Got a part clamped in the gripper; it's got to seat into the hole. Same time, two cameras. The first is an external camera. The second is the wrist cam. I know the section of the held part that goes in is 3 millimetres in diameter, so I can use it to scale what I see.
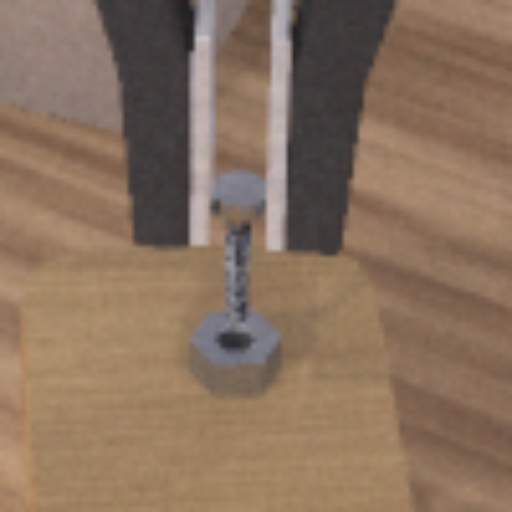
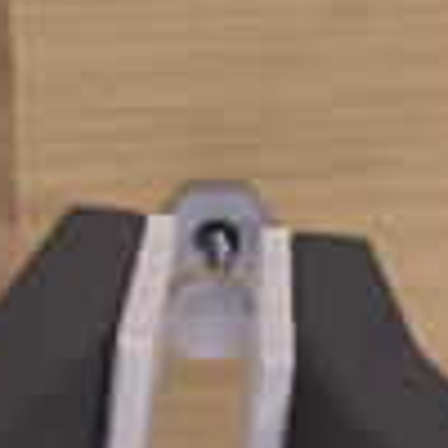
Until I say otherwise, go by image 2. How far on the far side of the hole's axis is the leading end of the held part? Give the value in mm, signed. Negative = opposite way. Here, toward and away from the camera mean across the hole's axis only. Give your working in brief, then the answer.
Image 2: tip at (216, 247), hole at (217, 245)
Image 1: tip at (236, 319), hole at (235, 337)
Let g be the gap along the axis, d the offset away from image 2's camera, and s the offset to the right in image 2
s ≈ 0.0 mm
In image 2 it looks 0.2 mm out along the axis: 0.27 g + 0.96 d = 0.2
In image 1 it looks 2.3 mm out along the axis: 0.75 g + 0.66 d + 0.01 s = 2.3
Solving: g = 3.8 mm, d = -0.9 mm
Final answer: -0.9
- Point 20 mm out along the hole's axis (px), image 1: (238, 217)
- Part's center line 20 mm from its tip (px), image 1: (239, 198)
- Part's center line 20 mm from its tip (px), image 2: (209, 313)
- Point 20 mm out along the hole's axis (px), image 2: (209, 308)
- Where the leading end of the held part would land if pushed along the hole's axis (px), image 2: (217, 236)
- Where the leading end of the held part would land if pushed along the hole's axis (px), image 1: (235, 342)
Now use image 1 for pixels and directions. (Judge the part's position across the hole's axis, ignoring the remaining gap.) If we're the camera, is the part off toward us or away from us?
toward us
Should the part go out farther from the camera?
Yes
